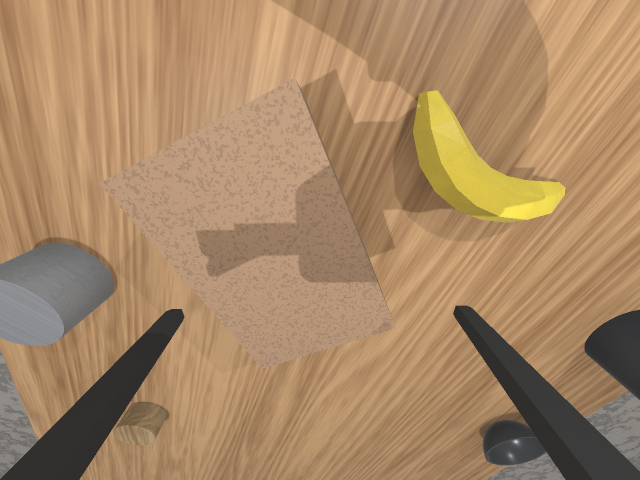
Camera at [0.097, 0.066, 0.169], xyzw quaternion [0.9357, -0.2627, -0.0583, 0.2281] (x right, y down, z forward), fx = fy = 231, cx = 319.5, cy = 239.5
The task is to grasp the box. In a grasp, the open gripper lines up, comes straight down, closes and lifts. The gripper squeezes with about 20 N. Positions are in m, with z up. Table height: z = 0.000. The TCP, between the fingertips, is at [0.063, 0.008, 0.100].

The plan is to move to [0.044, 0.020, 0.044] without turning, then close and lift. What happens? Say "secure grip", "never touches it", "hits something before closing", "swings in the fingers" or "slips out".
secure grip

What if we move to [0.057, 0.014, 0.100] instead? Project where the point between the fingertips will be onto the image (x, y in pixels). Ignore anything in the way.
[299, 307]

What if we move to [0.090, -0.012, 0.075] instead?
[387, 277]

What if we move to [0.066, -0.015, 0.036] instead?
[340, 261]

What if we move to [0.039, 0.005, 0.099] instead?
[275, 335]

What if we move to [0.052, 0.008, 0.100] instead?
[297, 321]

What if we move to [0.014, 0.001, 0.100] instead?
[236, 363]

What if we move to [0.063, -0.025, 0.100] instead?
[357, 357]

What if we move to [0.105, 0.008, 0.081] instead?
[404, 238]
